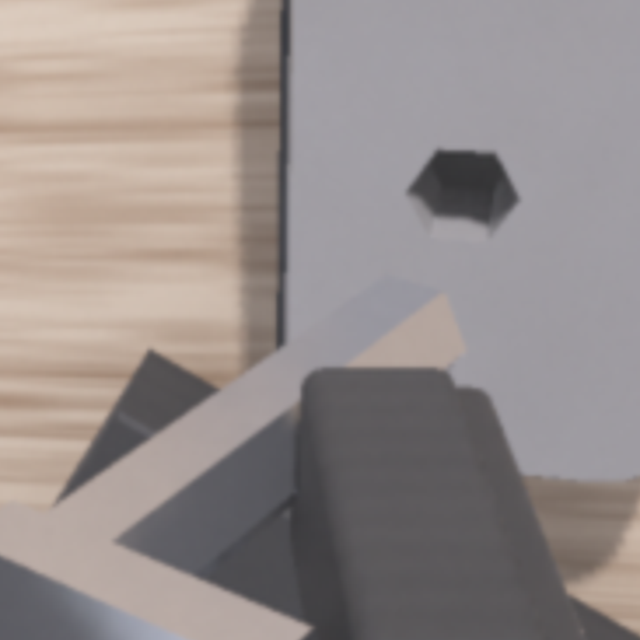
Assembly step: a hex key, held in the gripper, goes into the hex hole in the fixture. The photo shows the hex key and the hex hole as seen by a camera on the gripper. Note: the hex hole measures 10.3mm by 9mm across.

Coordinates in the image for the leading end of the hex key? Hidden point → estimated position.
x=412, y=330
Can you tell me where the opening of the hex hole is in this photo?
x=462, y=196
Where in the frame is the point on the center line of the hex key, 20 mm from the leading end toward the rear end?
x=271, y=438
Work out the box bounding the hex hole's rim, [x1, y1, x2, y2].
[408, 149, 517, 241]
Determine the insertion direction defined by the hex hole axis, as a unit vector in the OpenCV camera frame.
[0.27, -0.59, 0.76]
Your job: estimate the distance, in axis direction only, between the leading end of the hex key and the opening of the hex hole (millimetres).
31.6
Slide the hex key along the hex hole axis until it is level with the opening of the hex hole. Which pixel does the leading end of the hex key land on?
x=447, y=150
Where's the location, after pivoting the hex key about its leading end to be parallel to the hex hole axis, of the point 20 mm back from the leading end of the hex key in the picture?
x=380, y=486
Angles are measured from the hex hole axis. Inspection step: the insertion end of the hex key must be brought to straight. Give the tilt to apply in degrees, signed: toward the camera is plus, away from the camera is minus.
3.8°
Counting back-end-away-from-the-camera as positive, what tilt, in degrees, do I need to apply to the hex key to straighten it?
3.8 degrees
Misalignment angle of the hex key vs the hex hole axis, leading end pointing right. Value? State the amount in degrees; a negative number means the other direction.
22.4
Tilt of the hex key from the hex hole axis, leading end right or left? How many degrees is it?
22.4 deg right
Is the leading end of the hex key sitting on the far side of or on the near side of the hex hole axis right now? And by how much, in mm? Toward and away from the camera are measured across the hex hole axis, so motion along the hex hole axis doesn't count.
4.2 mm to the near side
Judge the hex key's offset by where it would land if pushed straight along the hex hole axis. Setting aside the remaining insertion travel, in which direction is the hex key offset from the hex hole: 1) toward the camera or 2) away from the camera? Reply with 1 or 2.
1
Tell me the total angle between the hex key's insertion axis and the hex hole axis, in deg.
22.7
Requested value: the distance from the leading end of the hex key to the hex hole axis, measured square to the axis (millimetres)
4.7
